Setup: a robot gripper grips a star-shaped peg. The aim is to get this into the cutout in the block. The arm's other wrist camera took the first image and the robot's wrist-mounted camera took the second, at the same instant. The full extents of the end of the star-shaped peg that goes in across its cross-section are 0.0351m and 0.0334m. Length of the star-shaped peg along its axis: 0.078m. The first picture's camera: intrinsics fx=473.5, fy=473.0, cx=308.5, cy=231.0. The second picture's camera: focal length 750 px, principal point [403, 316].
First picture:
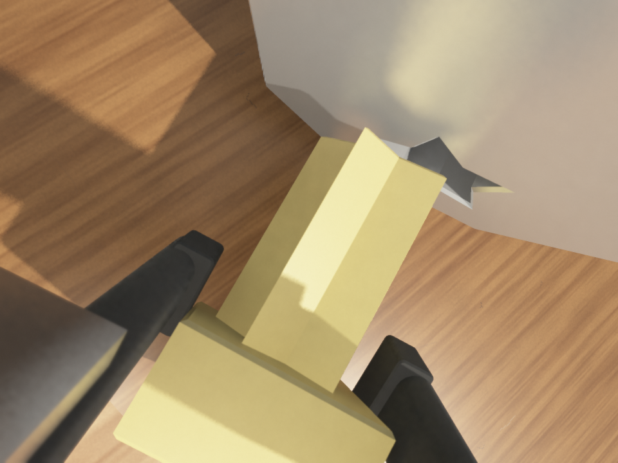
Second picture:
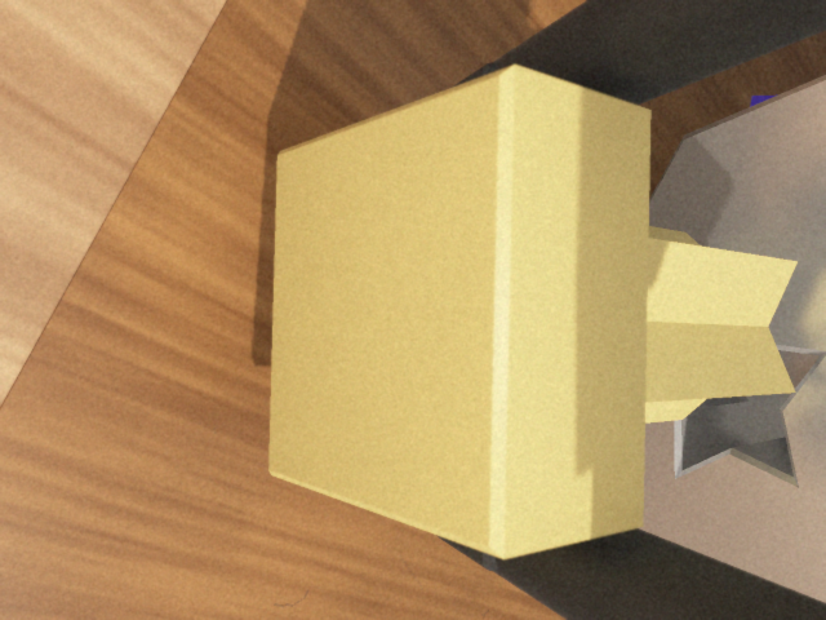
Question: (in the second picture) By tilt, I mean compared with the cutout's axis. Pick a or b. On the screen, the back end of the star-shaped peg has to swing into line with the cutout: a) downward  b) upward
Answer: a
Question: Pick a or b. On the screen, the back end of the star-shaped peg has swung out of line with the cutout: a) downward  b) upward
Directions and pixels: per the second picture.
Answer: b
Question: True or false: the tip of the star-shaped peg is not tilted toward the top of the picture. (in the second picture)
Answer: True
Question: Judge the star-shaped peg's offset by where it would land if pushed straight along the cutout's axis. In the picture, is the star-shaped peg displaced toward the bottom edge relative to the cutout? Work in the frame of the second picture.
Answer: No
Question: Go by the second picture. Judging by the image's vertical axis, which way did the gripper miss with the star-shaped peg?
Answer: Up
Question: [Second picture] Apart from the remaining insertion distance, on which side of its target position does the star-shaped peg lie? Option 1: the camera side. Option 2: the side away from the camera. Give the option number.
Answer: 1
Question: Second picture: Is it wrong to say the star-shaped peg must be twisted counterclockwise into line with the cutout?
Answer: Yes
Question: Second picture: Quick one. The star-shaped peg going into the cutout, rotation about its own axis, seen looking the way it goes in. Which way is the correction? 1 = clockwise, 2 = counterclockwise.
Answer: 1
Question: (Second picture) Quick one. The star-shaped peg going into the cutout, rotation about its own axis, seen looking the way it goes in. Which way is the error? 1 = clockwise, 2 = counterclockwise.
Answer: 2
